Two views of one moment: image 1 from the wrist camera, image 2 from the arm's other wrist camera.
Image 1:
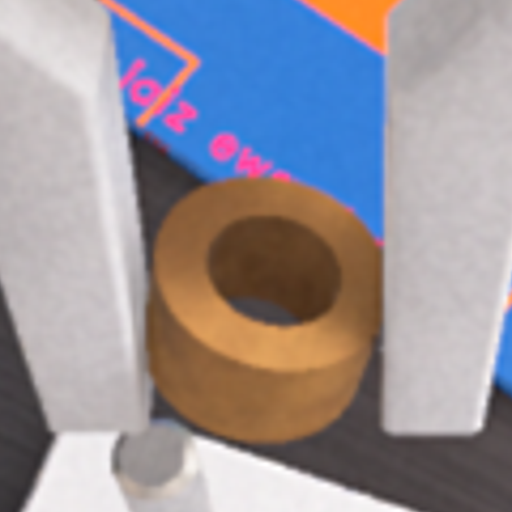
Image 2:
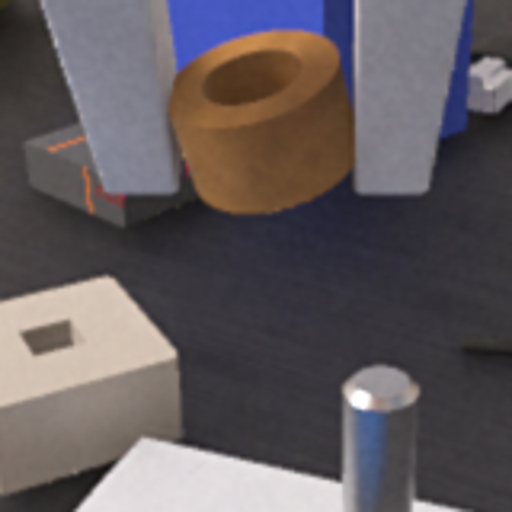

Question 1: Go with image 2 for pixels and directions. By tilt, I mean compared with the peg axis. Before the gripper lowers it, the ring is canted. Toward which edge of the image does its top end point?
Left
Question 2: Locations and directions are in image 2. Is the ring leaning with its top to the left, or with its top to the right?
Top to the left
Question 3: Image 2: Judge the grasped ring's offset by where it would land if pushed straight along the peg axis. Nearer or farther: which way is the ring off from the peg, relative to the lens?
Farther
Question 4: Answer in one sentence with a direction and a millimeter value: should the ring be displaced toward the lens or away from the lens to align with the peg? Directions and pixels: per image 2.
It should be displaced 0.9 mm toward the lens.
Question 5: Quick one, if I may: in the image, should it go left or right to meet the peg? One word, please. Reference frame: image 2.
right
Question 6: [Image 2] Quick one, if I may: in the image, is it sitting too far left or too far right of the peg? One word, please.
left
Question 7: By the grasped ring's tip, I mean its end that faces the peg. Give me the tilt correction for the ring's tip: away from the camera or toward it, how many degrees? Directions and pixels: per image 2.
Toward the camera, 11°
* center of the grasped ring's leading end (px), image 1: (252,350)
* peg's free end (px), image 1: (152,455)
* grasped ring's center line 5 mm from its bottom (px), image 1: (264,307)
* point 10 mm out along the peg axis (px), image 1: (136,409)
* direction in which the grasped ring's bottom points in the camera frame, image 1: [-0.22, 0.41, 0.89]
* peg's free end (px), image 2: (381,381)
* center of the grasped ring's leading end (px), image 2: (277,163)
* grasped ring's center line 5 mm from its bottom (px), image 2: (263,116)
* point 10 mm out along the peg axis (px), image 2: (383,294)
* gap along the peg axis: 23.0 mm
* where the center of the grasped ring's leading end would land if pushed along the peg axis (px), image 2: (283,376)
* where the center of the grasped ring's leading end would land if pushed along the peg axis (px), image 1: (269,465)
